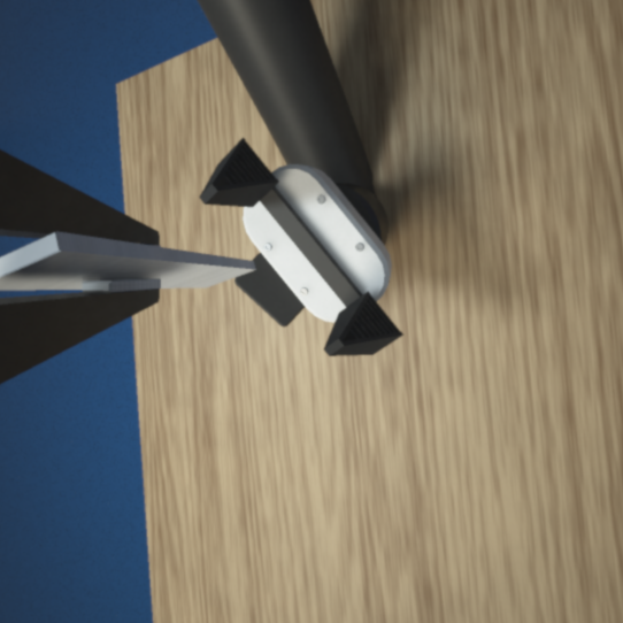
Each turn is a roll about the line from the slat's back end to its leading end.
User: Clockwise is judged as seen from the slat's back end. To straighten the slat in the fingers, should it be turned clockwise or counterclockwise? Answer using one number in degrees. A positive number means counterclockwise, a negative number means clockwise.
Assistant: -18.8
